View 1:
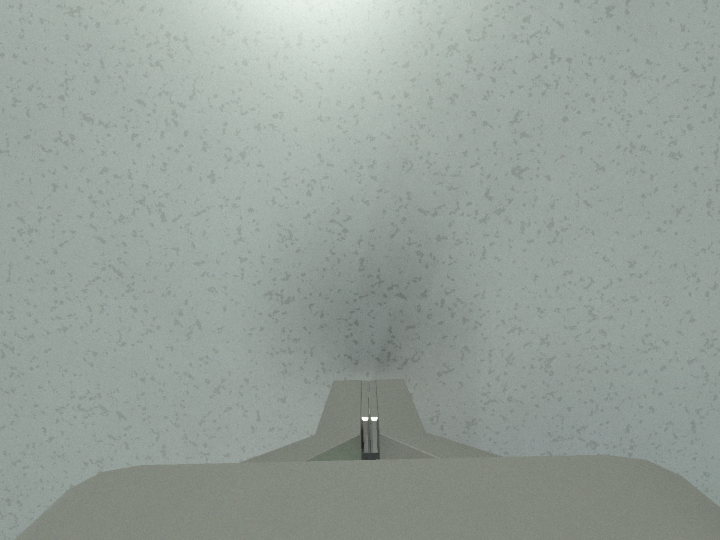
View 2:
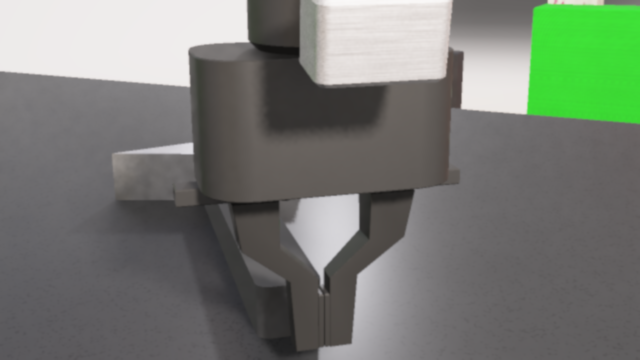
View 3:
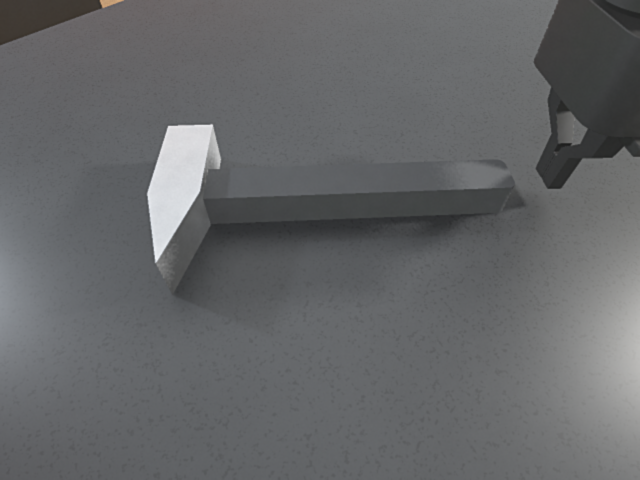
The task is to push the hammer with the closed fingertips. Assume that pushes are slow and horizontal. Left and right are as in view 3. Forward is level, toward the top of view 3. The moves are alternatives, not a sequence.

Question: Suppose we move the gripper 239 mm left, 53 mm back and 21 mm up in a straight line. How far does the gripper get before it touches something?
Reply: About 28 mm

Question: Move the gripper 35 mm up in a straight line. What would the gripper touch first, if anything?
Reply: Nothing

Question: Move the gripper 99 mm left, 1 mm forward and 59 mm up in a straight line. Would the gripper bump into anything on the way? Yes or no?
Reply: No

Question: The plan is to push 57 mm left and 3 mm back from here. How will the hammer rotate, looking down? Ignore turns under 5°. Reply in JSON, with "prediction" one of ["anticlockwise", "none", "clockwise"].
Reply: {"prediction": "none"}

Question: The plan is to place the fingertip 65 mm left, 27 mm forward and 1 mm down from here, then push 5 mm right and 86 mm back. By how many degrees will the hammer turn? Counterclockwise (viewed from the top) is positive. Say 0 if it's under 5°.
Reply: -24

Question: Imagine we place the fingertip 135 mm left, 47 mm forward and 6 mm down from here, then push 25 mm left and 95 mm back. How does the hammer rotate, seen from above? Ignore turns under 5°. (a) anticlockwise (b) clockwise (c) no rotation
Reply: b

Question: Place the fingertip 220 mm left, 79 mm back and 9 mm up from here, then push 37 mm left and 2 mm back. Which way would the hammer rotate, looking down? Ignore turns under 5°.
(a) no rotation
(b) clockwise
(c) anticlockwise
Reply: b

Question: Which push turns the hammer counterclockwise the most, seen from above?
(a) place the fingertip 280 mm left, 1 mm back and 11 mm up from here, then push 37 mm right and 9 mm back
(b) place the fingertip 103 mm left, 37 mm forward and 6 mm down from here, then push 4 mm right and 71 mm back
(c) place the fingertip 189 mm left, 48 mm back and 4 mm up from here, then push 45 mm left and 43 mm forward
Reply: (c)

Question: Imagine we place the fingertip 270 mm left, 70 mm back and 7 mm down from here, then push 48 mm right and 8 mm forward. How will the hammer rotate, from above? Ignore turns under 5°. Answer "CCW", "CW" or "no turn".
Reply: CCW

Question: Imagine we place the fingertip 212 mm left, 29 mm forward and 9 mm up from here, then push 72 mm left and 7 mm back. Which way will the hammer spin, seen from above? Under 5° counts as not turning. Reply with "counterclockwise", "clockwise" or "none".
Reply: counterclockwise
